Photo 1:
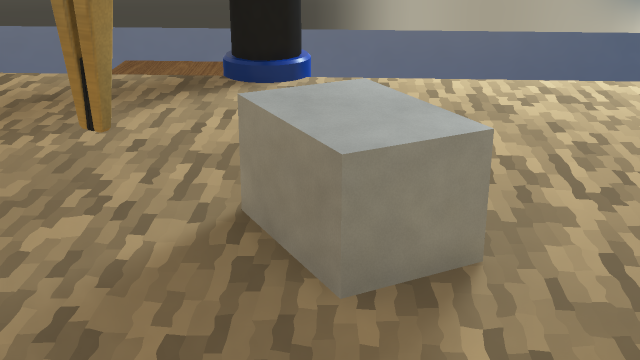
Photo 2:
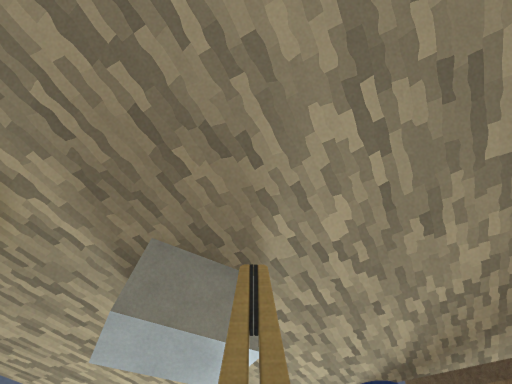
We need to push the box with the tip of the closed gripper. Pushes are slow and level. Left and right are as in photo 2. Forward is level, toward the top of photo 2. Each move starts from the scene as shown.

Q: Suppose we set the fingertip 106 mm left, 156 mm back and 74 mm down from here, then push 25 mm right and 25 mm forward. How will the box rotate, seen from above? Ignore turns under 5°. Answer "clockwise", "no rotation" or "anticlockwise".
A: no rotation

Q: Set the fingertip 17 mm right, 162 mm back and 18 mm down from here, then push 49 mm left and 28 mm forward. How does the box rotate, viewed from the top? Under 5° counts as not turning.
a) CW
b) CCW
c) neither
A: c

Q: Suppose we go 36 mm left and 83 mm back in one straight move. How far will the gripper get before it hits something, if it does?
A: All the way

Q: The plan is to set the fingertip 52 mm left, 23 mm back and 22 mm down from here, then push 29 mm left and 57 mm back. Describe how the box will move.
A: It slides, and turns counterclockwise by about 15° (seen from above).

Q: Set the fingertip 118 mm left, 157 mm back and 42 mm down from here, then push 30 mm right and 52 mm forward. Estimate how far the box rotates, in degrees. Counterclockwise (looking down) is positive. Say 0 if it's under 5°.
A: -26

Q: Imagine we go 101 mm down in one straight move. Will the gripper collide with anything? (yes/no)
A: yes

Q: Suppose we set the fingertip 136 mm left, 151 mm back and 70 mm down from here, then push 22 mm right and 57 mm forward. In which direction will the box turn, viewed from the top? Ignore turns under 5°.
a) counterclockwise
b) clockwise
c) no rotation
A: b

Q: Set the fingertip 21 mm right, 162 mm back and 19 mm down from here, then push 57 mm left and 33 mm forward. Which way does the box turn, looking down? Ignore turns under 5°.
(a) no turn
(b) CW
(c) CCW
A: a

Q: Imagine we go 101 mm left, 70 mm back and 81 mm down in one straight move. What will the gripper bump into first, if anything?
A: The box
